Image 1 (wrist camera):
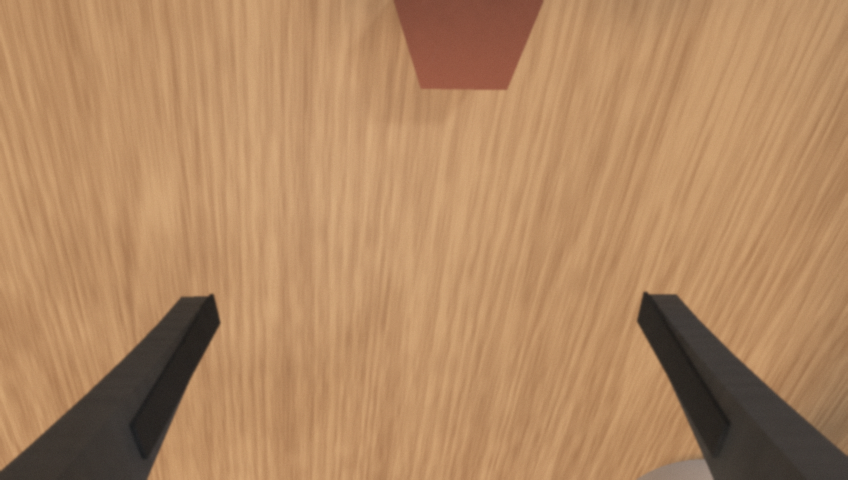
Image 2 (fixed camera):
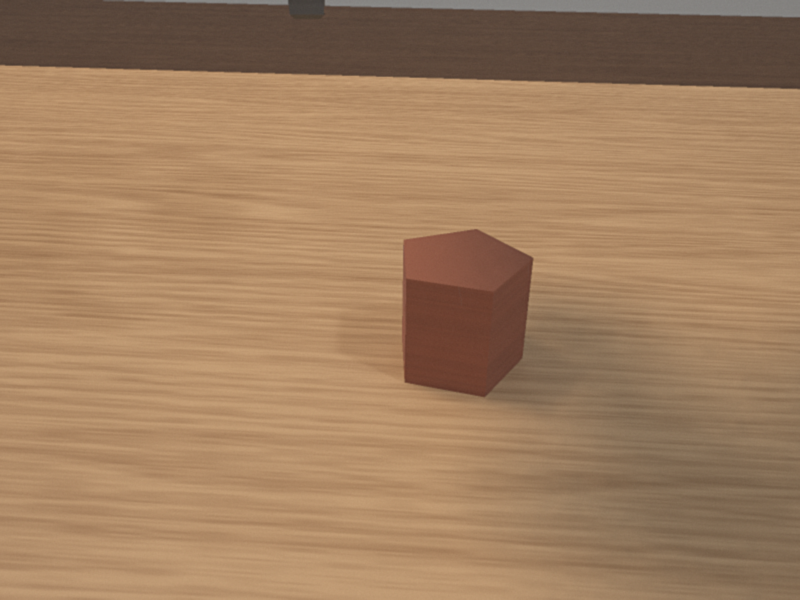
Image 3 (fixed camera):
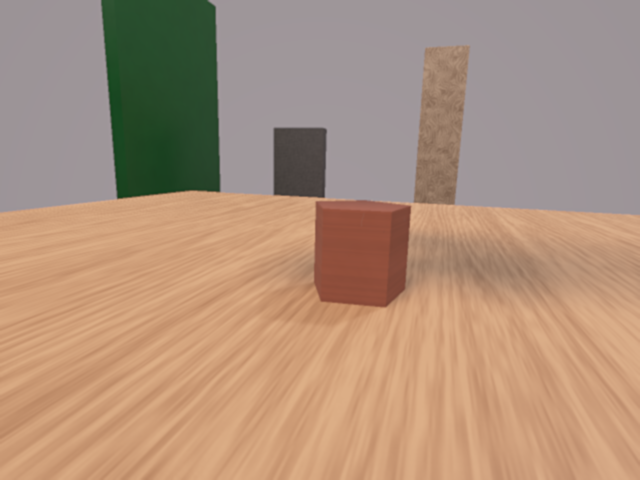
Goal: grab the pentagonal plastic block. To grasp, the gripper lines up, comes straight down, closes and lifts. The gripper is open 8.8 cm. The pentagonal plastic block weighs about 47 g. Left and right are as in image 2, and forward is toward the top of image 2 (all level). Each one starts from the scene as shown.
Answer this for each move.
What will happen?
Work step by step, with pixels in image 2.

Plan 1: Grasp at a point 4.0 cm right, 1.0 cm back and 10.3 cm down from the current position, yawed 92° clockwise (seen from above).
Open fingertips: [316, 315] and [573, 314]
Their height above the table: 1.8 cm
Way in: clear.
The fingers overlap it by 2.2 cm from their tips.
Width at the pads: 4.2 cm
Once gripped, the pads press on it head-on.
Weight: about 47 g
Center of mass: [459, 310], 0.3 cm horizontally from the middle of where it's gripped
The pads can hold that.
Answer: It's held firmly, and lifts cleanly.

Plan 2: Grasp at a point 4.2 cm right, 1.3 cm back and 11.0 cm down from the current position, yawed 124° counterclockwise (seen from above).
Open fingertips: [343, 380] and [540, 296]
Their height above the table: 1.2 cm
Way in: clear.
The fingers overlap it by 2.8 cm from their tips.
Width at the pads: 4.1 cm
Once gripped, the pads press on it head-on.
Weight: about 47 g
Center of mass: [459, 310], 0.3 cm horizontally from the middle of where it's gripped
The pads can hold that.
Answer: It's held firmly, and lifts cleanly.
